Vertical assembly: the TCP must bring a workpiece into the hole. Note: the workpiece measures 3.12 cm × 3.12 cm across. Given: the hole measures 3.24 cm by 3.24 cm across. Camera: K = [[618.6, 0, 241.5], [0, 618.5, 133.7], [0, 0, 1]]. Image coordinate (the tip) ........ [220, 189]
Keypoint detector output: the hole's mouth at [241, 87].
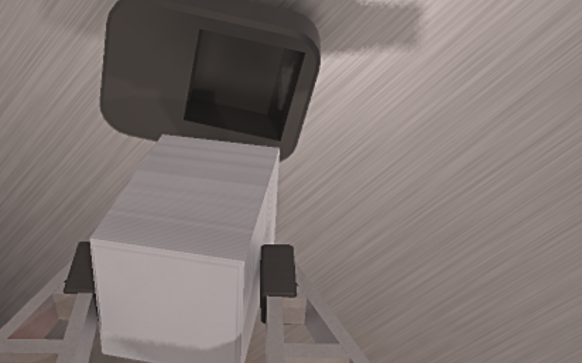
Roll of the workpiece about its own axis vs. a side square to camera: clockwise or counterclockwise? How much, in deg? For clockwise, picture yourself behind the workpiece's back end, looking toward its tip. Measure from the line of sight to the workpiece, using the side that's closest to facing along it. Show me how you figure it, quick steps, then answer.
Across its tip, its midline runs from [169, 183] to [273, 196]
Square to the camera, that would run from [172, 168] to [269, 211]
So it's rolled about 19° counterclockwise
Answer: counterclockwise, 19°
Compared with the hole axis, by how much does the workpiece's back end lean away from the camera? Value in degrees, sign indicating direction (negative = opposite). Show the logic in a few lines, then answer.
Tip at [220, 189]
30 mm back along its center line: [190, 257]
If it were straight, that would be at [205, 267]
The difference has a component of 6.1 px closer to the camera
At about 3.17 px/mm, that's 6.1 / 3.17 = 1.9 mm
Its back end leans asin(1.9 / 30) = 4° that way, so its tip points farther from the camera
Answer: -4
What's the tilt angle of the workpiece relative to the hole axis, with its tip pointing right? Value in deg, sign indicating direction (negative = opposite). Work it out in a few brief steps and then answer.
Tip at [220, 189]
30 mm back along its center line: [190, 257]
If it were straight, that would be at [205, 267]
The difference has a component of 16.2 px left
At about 4.34 px/mm, that's 16.2 / 4.34 = 3.7 mm
Its back end leans asin(3.7 / 30) = 7° that way, so its tip points right
Answer: 7
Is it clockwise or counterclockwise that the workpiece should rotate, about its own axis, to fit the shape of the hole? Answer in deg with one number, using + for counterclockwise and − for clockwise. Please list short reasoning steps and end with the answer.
Across its tip, its midline runs from [169, 183] to [273, 196]
Matched to the hole, that would run from [170, 174] to [271, 204]
So it's rolled about 11° counterclockwise
Answer: -11
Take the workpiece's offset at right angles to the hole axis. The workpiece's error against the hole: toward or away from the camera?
Away
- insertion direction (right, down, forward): [0.09, -0.53, 0.85]
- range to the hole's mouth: 19.3 cm
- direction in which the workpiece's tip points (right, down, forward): [0.20, -0.44, 0.87]
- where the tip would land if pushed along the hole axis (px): [234, 121]
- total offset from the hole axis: 12.6 mm
